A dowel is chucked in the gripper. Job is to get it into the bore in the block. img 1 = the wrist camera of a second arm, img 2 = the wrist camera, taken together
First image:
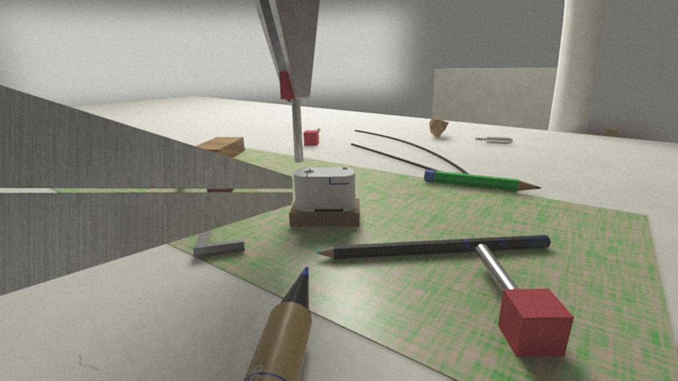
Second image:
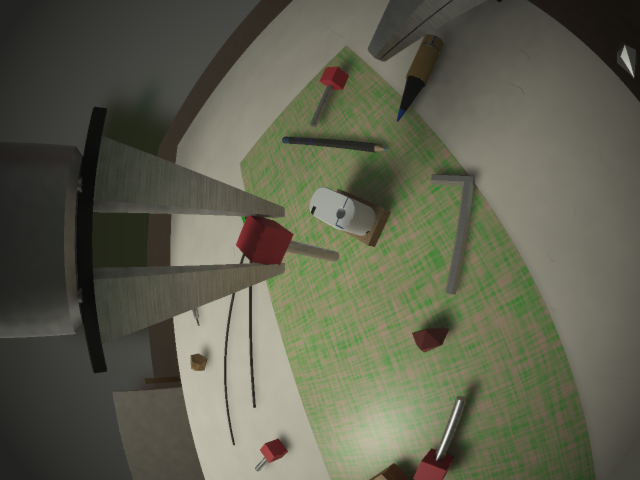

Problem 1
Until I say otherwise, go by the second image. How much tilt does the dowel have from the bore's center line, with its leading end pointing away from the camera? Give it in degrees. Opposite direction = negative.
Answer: -1
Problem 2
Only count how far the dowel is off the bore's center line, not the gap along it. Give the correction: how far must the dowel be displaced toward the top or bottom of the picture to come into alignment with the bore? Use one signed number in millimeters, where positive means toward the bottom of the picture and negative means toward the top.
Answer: -28 mm
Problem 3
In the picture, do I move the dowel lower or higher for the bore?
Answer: Move it higher in the picture.
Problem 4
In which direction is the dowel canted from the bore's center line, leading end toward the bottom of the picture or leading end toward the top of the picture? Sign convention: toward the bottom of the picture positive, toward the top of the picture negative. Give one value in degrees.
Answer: +2
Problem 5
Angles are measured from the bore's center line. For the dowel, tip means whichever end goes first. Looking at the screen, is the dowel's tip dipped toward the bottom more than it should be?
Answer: Yes
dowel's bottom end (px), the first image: (299,161)
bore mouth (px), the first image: (308,171)
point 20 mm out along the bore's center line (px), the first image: (307,143)
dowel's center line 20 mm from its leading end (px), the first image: (297,135)
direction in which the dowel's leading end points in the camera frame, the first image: [0.01, 0.93, 0.37]
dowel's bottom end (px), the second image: (335,256)
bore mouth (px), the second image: (340,213)
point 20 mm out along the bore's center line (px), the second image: (320,205)
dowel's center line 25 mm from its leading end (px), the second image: (307,250)
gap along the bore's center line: 0 mm
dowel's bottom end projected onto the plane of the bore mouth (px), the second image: (335,256)
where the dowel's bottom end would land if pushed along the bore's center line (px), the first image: (299,161)
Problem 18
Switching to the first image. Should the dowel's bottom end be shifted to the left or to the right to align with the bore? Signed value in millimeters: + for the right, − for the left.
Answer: +7
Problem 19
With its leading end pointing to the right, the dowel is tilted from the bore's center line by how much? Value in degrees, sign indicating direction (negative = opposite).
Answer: -1
